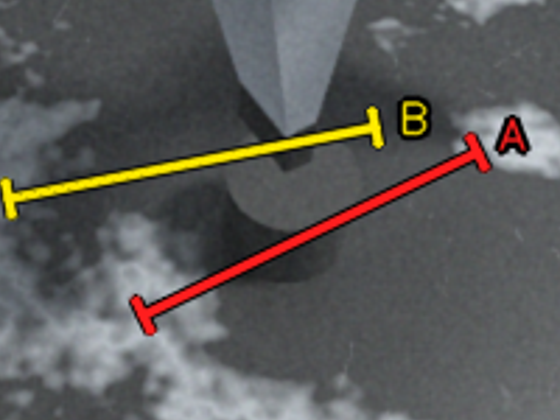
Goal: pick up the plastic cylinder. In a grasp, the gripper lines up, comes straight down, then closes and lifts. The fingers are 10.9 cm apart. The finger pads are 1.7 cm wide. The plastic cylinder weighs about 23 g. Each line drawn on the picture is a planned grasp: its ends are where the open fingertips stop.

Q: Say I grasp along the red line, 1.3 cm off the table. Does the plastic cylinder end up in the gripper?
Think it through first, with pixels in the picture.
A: Open fingertips: (143, 315) and (477, 152)
Way in: clear.
The fingers overlap it by 1.2 cm from their tips.
Width at the pads: 3.5 cm
Once gripped, the pads press on it about 10° from head-on.
Weight: about 23 g
Center of mass: (288, 203), 1.1 cm horizontally from the middle of where it's gripped
The pads can hold that.
Answer: Yes
